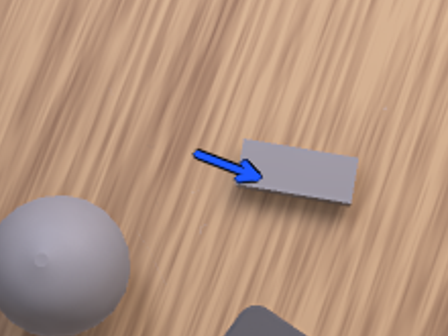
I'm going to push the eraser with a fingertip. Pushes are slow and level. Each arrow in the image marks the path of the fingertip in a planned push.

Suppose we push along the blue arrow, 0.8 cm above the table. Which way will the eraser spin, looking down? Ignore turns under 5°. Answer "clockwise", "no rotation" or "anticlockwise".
anticlockwise

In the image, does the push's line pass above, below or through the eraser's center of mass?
Below it

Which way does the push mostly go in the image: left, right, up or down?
right

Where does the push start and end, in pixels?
From [197, 154] to [256, 176]
